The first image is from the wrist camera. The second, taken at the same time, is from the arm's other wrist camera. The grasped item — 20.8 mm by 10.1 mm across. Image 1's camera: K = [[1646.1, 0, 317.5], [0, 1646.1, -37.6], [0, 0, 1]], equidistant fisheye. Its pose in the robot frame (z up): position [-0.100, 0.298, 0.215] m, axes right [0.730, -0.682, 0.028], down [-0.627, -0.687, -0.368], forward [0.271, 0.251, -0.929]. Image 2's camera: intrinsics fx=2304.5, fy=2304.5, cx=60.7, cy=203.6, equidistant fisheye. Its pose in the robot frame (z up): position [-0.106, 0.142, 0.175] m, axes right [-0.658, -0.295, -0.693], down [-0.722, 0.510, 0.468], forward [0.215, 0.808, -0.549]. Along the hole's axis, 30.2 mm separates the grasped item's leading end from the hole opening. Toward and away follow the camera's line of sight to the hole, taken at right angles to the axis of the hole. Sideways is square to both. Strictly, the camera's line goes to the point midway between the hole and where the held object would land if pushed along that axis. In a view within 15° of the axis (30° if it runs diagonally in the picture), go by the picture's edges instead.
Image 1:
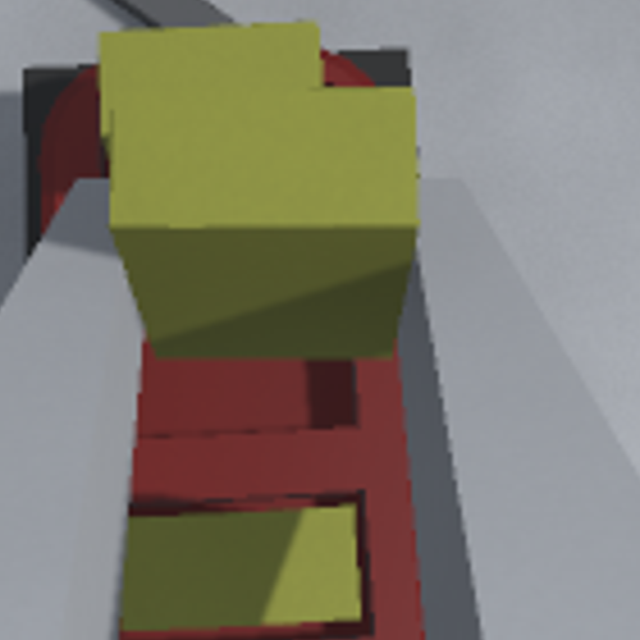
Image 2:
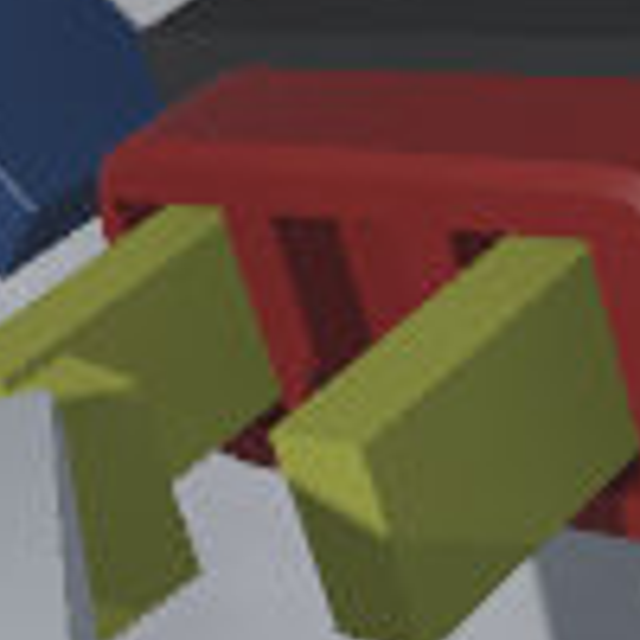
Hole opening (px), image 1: (230, 361)
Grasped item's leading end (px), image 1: (274, 304)
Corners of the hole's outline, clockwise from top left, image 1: (103, 294), (349, 281), (360, 426), (109, 440)
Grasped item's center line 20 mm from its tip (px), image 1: (269, 235)
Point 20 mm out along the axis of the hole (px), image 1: (225, 333)
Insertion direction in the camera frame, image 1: [-0.03, 0.37, 0.93]
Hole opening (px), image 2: (365, 339)
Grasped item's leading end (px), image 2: (134, 464)
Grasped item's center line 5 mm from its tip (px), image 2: (92, 493)
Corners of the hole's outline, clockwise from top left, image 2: (267, 212), (390, 223), (463, 465), (343, 443)
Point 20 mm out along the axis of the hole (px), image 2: (230, 448)
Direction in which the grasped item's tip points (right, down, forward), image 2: [0.75, -0.47, 0.46]
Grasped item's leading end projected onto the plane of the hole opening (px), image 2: (347, 297)
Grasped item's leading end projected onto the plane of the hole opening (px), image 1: (273, 351)

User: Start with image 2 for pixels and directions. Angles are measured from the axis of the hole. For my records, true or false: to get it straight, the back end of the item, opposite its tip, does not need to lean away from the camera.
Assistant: True

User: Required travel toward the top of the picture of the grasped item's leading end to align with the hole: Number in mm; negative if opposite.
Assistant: -4
